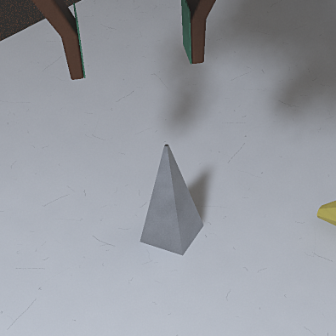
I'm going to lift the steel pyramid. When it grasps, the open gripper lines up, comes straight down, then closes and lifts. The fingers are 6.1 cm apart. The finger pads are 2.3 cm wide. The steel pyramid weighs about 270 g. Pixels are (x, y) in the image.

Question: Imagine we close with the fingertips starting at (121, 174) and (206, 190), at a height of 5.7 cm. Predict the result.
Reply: It's held firmly, and lifts cleanly.
